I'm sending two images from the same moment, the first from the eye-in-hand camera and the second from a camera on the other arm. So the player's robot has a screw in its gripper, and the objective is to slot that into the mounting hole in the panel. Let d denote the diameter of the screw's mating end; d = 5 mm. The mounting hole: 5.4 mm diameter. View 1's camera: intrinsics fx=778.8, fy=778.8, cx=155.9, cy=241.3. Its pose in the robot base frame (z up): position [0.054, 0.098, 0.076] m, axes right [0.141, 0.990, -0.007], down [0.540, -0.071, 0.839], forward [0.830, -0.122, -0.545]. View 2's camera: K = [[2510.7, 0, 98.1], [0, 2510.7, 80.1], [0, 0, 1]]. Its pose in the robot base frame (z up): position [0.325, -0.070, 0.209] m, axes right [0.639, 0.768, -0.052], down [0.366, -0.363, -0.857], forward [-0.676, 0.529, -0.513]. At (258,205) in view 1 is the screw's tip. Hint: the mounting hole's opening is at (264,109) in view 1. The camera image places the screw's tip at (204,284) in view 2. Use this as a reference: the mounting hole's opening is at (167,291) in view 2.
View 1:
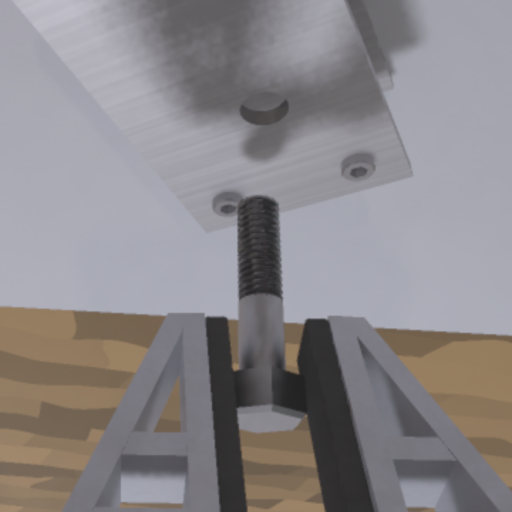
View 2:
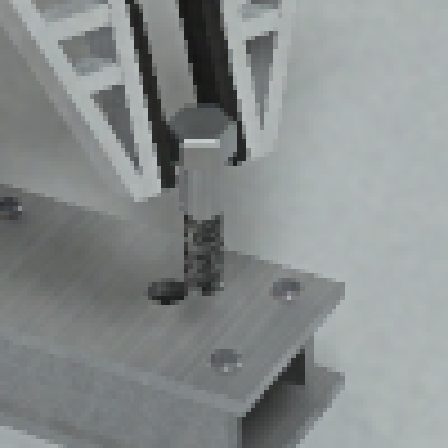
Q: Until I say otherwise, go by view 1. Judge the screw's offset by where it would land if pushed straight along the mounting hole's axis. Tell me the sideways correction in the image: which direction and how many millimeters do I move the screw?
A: Right, 2 mm

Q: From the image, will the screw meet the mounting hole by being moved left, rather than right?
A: No

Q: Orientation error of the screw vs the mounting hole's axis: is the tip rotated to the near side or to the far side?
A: near side

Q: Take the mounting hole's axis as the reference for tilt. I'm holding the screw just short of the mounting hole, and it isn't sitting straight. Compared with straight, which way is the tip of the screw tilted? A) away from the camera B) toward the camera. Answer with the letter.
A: B

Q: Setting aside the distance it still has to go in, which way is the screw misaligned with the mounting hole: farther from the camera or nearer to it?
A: Farther

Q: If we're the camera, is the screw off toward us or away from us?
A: away from us
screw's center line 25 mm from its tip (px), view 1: (263,417)
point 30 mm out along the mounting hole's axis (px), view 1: (287,359)
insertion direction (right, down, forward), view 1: [0.01, -0.84, 0.54]
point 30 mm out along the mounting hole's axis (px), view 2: (158,95)
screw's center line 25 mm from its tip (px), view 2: (200,125)
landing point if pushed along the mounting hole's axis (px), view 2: (205,326)
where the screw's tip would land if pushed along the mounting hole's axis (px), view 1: (254,161)

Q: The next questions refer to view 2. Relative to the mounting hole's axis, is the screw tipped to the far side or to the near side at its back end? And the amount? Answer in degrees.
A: near side, 5°

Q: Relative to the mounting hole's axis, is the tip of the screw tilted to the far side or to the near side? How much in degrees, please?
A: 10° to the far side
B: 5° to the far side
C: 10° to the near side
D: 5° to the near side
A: B
